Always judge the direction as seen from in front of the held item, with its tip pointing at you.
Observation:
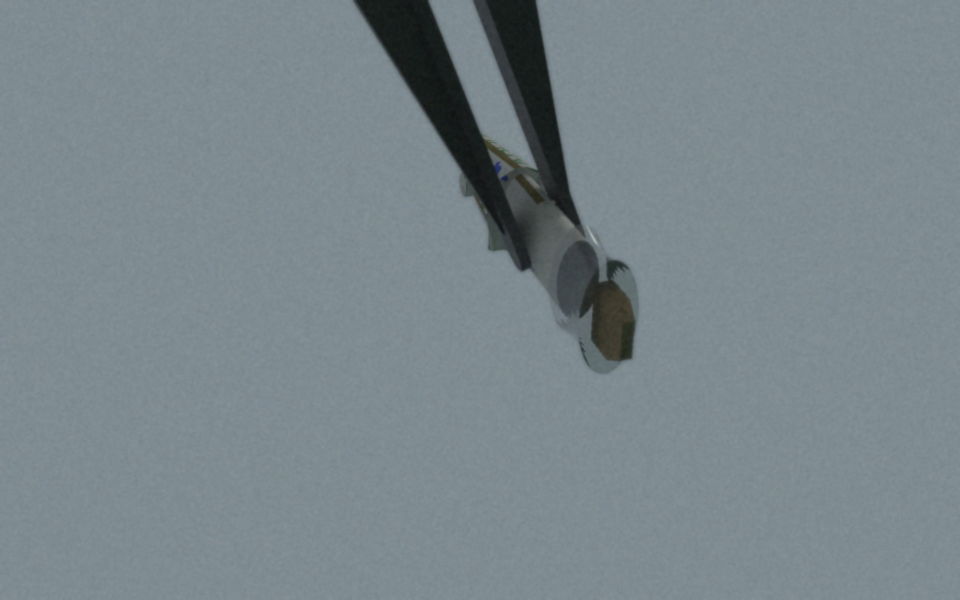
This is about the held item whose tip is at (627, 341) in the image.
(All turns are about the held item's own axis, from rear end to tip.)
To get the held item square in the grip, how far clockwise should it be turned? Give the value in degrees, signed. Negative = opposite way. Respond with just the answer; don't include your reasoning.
-19
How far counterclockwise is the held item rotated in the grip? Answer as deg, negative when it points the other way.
-19
